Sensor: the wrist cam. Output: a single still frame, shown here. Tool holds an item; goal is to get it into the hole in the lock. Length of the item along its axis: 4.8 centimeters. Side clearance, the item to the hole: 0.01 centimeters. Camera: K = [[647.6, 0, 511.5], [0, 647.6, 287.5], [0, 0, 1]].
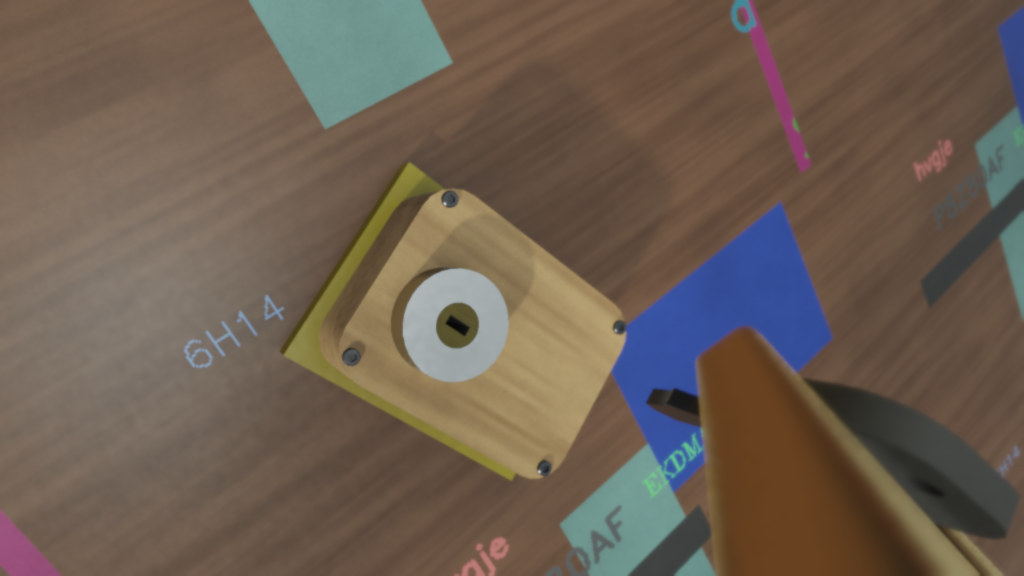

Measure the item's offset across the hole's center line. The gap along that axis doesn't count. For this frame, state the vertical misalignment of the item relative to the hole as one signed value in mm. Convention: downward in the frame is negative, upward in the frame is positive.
-3 mm
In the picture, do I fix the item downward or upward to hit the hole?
Fix it upward in the picture.
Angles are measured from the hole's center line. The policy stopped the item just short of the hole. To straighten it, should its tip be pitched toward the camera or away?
Its tip should be pitched toward the camera.
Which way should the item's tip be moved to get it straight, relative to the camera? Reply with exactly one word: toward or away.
toward
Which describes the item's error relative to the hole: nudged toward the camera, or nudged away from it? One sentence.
It's nudged toward the camera.
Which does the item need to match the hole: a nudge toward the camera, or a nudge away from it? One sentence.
It needs a nudge away from the camera.
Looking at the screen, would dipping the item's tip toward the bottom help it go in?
No
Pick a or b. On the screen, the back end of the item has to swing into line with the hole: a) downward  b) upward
a
